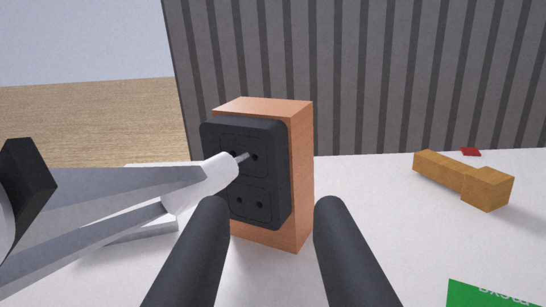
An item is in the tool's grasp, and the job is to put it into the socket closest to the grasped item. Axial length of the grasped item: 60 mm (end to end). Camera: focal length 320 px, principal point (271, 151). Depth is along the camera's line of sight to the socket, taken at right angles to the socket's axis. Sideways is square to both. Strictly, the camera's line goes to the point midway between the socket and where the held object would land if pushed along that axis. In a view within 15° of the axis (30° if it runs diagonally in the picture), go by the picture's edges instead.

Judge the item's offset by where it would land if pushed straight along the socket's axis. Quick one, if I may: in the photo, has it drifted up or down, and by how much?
Down, 2.1 mm
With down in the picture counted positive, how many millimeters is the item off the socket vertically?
2.1 mm
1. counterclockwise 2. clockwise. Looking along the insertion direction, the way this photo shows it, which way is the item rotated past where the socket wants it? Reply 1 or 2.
1
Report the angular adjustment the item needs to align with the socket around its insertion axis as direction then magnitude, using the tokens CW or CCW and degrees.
CW 43.0
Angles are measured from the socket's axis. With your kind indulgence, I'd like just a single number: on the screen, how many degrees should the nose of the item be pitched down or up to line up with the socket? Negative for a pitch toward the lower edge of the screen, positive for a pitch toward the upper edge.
+6.6°
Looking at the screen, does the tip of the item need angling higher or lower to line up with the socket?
Higher
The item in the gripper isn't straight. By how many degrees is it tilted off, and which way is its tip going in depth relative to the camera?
8.1°, tip toward the camera
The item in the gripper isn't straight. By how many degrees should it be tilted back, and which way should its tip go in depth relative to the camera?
8.1°, tip away from the camera
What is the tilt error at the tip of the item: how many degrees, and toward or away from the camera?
8.1° toward the camera
